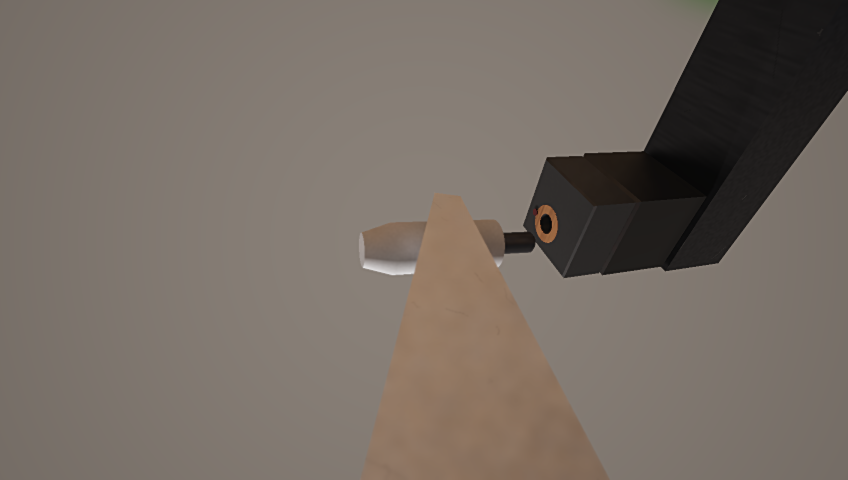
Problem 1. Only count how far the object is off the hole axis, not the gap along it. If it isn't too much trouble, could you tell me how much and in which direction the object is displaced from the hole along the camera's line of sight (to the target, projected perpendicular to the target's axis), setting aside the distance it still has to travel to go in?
4.9 mm toward the camera

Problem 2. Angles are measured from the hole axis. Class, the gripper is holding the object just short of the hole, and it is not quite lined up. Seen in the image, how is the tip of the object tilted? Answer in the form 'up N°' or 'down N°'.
down 3°

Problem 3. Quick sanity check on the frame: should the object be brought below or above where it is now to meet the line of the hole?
Above

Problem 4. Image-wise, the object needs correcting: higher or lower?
Higher

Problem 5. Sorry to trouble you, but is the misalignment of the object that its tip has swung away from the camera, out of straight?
No

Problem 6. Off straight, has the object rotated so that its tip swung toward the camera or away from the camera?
Toward the camera

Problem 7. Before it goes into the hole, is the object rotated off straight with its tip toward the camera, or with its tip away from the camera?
It's rotated with its tip toward the camera.
